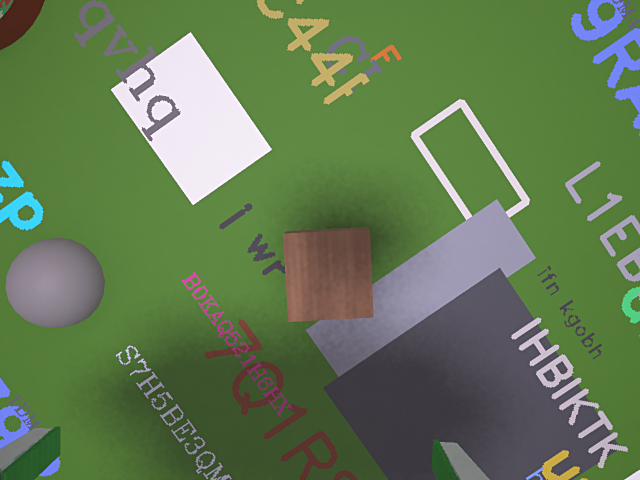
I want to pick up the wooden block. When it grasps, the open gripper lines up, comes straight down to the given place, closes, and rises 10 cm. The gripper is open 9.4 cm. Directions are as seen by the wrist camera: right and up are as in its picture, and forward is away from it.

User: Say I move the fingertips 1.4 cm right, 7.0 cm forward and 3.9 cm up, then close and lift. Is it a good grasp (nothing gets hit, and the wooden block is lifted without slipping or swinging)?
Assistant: Yes.
